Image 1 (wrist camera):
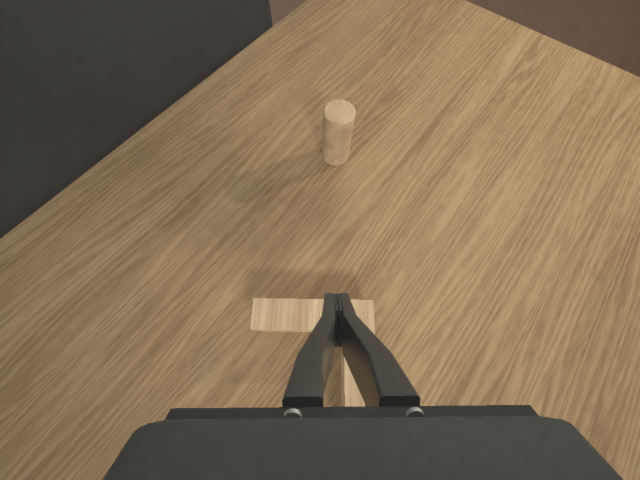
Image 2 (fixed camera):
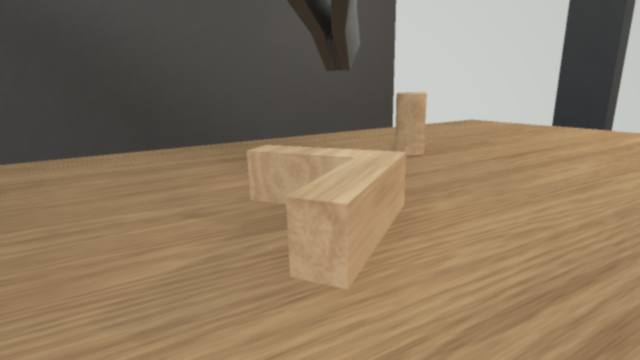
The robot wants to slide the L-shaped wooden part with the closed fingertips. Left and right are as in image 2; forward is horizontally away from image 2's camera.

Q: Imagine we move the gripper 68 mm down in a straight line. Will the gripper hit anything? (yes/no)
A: yes
